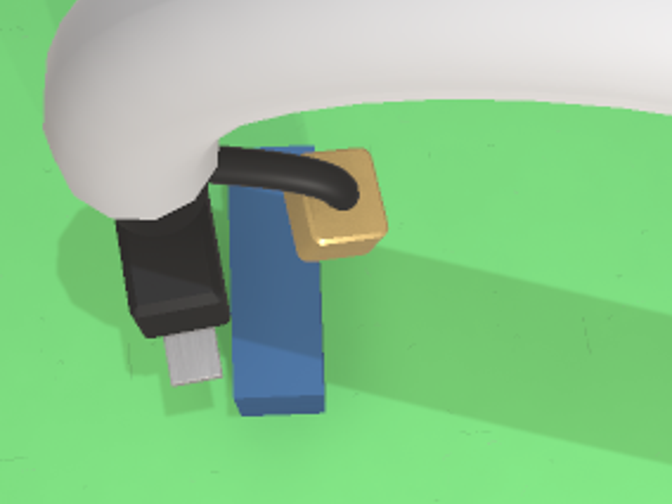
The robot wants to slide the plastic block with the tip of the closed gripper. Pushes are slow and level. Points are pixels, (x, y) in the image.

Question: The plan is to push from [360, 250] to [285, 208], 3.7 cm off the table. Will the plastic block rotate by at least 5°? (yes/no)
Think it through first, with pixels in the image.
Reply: In the image, it goes mostly left.
The center of mass is at [277, 282]. Projected to the push's height, it's at [275, 273].
The push's line passes above the center of mass.
Pushing left, above the center of mass, turns it counterclockwise.
Answer: yes
